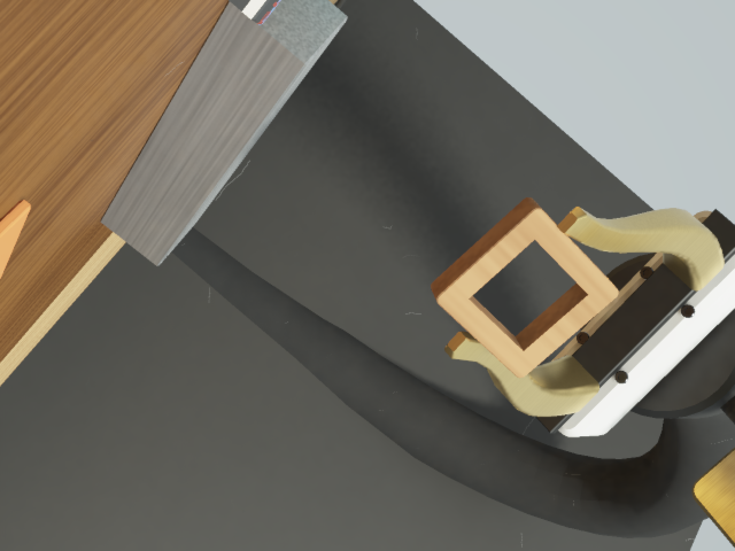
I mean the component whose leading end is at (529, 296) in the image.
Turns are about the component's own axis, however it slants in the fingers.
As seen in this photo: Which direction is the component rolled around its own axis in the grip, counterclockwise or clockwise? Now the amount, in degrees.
Clockwise, 6°
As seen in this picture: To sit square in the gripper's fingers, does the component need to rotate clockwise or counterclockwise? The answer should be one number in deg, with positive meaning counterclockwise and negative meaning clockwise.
6
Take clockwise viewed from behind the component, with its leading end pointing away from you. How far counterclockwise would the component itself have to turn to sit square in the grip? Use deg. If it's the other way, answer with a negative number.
-6
